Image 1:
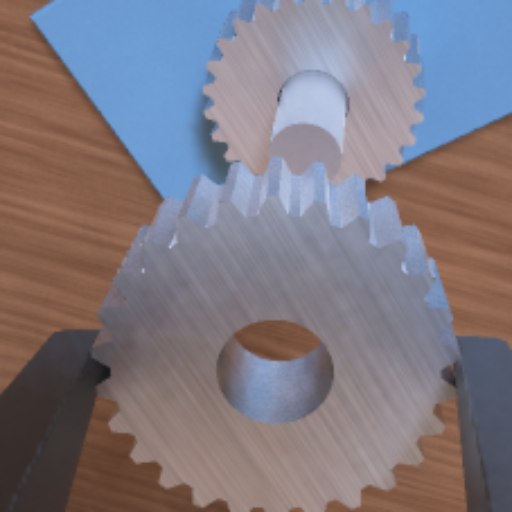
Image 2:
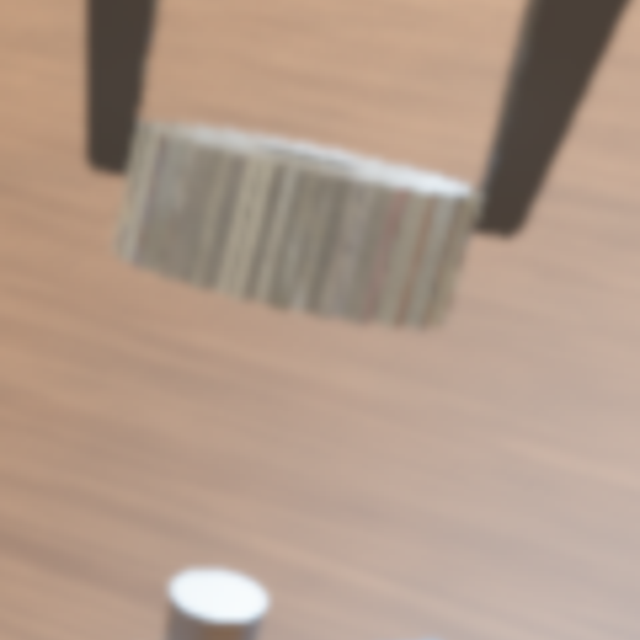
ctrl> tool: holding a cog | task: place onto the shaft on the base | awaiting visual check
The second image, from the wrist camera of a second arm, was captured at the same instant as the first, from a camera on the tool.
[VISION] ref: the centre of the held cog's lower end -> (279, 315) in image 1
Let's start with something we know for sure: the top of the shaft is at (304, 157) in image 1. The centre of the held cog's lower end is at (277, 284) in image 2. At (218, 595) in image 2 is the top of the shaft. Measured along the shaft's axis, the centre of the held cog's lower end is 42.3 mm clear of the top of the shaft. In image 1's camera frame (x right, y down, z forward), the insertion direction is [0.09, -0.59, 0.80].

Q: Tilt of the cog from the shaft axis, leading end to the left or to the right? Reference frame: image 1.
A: Left

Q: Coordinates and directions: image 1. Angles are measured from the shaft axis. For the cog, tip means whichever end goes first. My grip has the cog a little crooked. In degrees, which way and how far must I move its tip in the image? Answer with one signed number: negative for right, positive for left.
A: -2°

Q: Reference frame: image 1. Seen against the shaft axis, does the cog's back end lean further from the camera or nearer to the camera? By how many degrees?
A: 12° nearer

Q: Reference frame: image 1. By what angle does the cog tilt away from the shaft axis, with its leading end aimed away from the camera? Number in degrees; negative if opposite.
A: 12
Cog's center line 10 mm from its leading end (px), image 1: (276, 352)
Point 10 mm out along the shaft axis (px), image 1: (299, 187)
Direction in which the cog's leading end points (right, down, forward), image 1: [0.03, -0.41, 0.91]
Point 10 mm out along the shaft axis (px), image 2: (231, 526)
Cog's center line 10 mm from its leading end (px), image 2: (298, 199)
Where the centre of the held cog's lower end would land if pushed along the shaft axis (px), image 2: (218, 595)
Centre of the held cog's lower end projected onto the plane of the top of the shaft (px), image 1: (304, 157)
